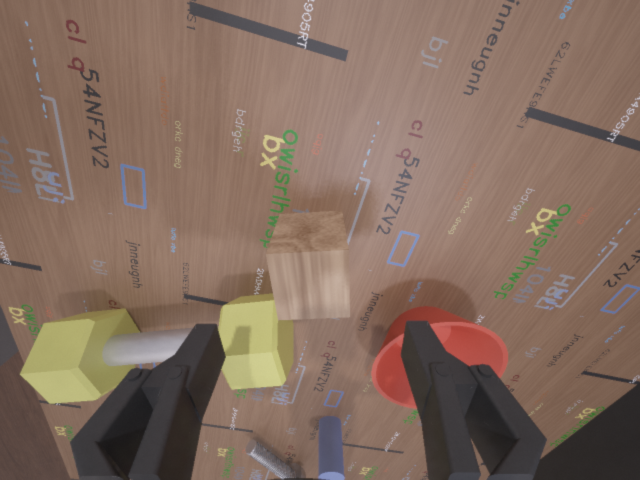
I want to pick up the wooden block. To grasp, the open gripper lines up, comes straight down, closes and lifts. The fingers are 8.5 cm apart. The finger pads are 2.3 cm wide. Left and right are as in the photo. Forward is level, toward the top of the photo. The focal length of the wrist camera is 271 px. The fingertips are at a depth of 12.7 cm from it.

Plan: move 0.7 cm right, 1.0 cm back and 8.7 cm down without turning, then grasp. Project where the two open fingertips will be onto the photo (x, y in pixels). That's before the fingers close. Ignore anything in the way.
(269, 259) and (380, 257)

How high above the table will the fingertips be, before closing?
0.6 cm

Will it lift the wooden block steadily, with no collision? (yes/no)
yes
